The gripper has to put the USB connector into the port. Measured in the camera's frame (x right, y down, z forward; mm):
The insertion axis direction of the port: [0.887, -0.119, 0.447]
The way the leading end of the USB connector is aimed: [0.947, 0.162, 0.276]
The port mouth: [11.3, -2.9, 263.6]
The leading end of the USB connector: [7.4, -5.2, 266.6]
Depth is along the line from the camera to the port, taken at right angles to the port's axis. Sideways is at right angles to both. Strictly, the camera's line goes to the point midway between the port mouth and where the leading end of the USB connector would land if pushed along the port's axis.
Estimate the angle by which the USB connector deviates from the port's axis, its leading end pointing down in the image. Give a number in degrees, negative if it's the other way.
17
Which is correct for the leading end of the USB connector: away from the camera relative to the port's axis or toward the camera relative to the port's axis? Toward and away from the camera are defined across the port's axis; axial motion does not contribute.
away
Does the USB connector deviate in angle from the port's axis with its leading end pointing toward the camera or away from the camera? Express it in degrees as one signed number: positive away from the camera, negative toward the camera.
-10
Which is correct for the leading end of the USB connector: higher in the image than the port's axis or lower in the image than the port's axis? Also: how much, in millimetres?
2.8 mm higher
